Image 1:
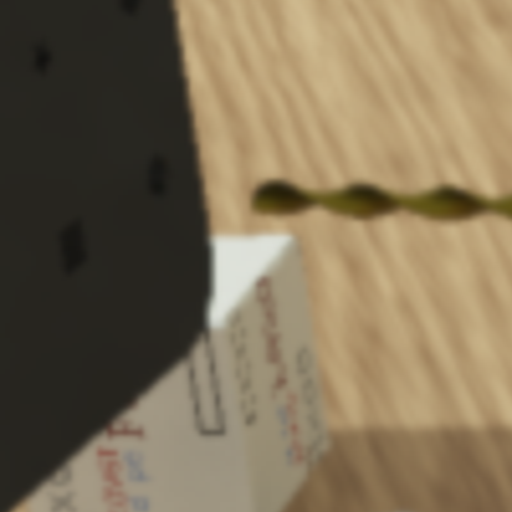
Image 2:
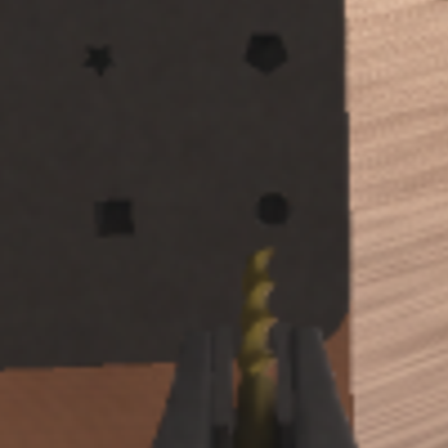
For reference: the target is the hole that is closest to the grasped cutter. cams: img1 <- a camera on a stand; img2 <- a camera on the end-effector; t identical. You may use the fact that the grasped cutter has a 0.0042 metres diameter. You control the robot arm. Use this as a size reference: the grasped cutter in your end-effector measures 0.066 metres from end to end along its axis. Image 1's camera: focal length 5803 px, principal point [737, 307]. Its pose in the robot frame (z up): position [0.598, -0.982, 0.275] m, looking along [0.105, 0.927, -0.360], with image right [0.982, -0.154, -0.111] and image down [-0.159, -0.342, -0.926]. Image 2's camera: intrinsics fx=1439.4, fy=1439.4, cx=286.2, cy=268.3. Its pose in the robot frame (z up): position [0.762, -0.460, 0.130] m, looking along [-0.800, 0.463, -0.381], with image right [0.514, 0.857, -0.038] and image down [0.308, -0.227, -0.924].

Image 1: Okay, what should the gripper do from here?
Move the grasped cutter 0.002 m toward the top of the picture and 0.001 m further from the camera. Then slide it straight in.
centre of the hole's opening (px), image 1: [159, 175]
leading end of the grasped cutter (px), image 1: [257, 196]
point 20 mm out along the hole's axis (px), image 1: [322, 179]
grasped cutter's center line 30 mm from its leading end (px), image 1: [504, 205]
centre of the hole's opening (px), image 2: [273, 211]
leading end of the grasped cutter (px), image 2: [260, 257]
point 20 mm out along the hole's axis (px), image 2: [275, 267]
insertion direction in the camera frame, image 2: [-0.02, -0.38, 0.92]
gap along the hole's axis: 0.013 m
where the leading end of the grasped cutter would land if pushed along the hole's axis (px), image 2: [259, 221]
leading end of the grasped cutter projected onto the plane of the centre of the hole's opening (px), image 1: [153, 194]
